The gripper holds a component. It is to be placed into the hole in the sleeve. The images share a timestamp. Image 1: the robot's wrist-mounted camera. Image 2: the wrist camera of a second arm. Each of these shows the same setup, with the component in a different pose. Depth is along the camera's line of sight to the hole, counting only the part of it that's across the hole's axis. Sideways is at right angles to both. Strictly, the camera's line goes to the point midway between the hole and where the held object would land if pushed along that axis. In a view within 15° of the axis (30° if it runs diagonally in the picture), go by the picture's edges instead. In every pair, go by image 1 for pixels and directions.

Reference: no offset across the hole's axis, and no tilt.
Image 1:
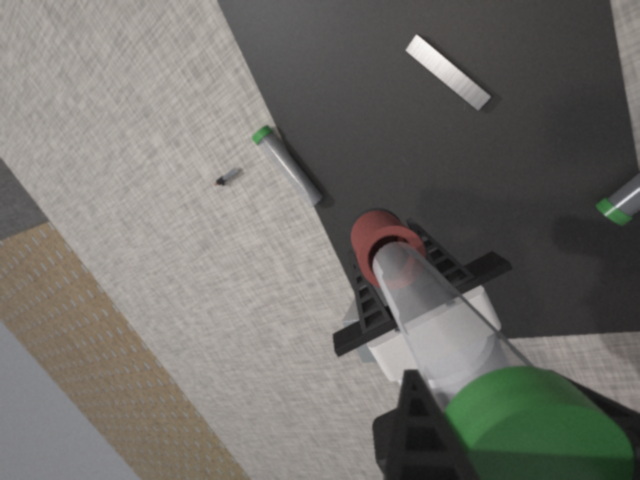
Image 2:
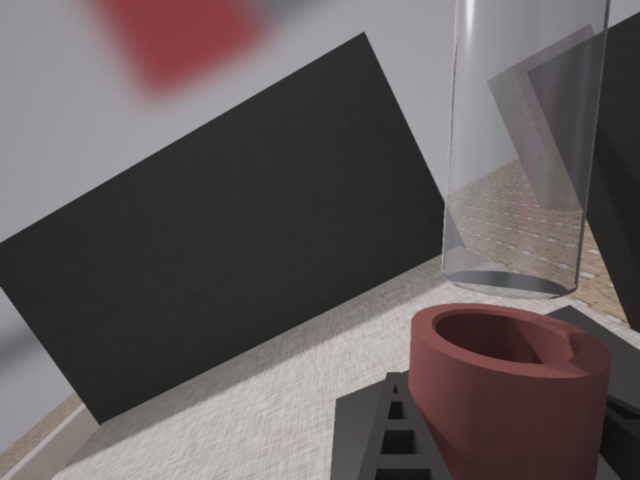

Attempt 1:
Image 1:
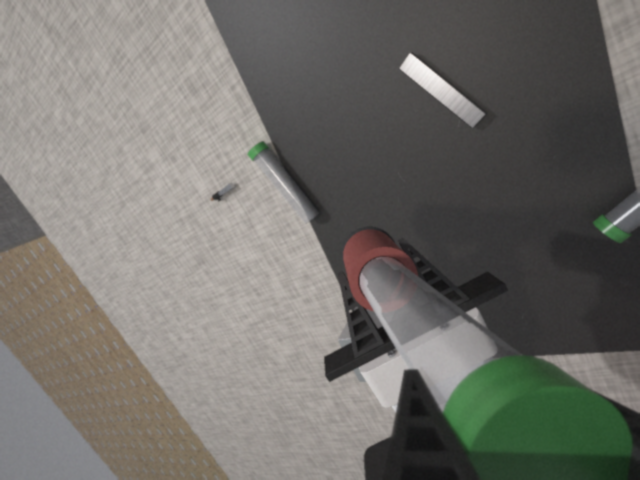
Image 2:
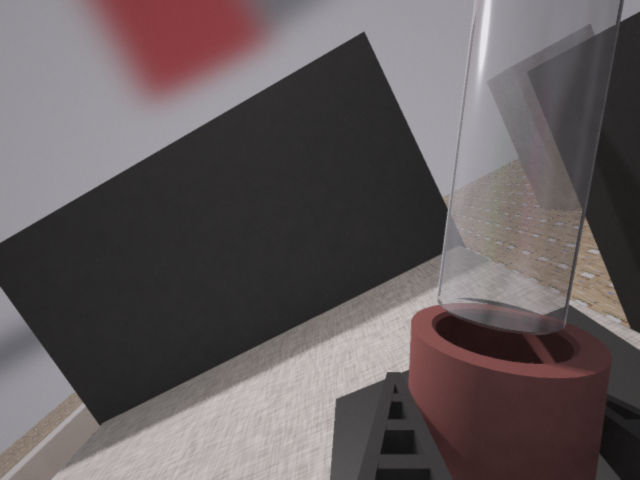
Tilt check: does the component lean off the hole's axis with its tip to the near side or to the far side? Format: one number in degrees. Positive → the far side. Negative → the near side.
1
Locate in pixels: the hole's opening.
(383, 280)

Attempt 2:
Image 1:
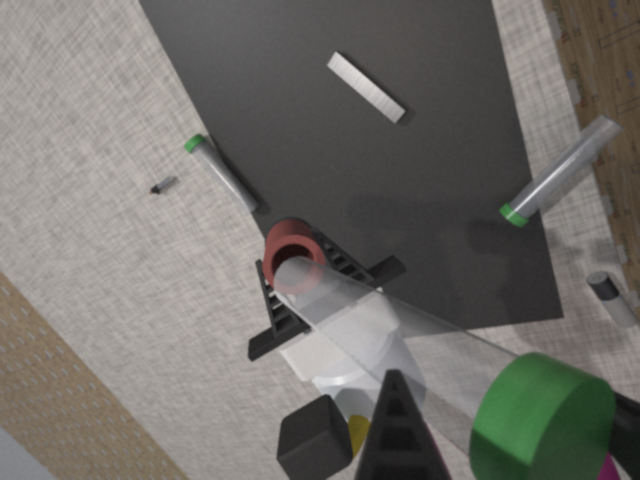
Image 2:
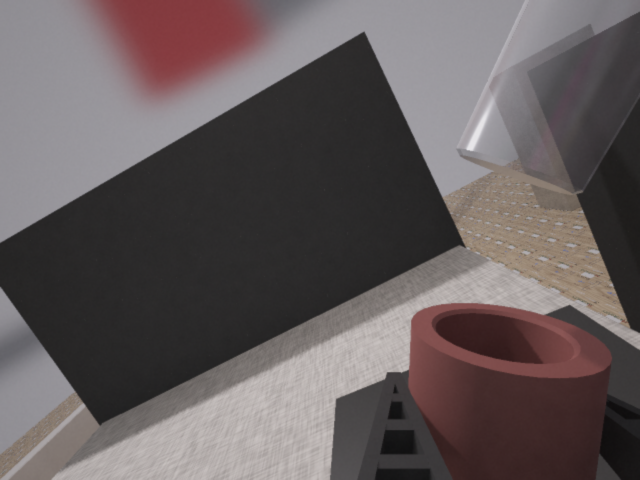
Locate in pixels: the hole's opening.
(294, 265)

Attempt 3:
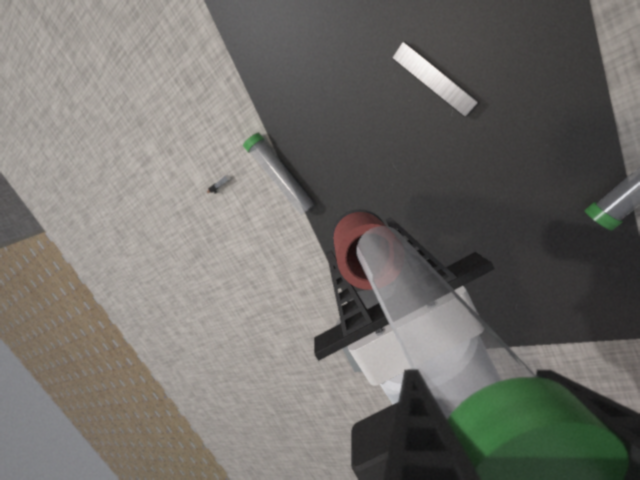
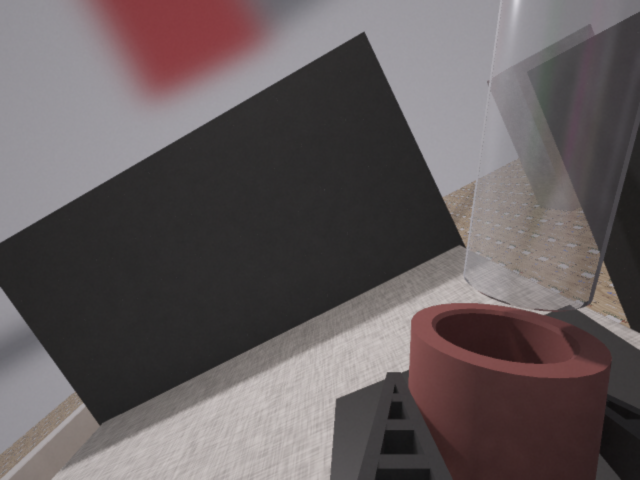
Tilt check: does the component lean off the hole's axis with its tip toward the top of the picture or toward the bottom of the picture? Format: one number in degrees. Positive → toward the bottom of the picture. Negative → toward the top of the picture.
-7
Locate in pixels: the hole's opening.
(370, 257)

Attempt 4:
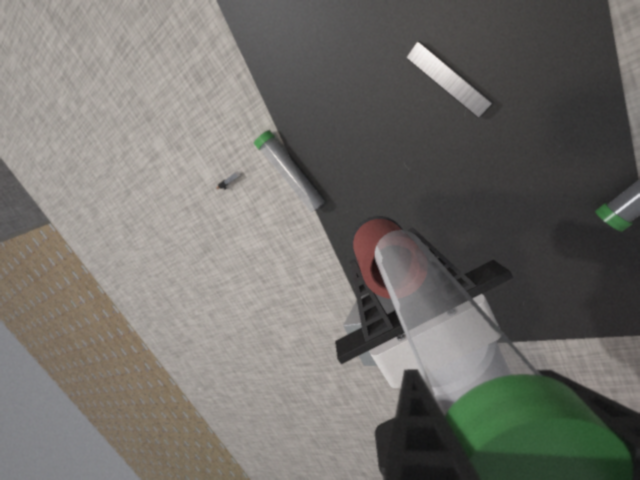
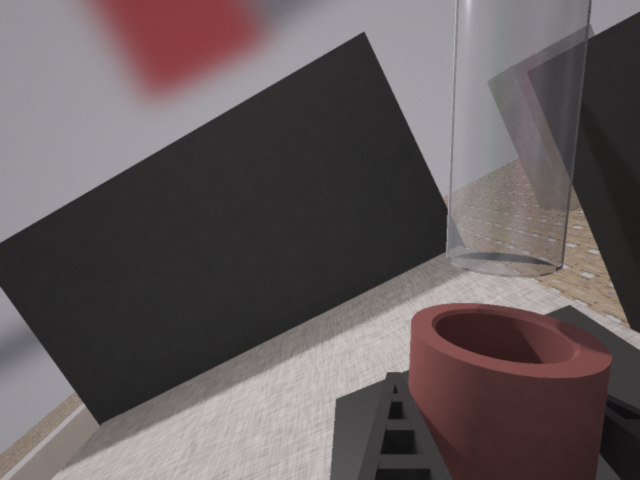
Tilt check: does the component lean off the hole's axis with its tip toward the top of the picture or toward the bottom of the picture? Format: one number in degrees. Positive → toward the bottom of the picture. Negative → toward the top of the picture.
-4
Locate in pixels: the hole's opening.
(394, 268)
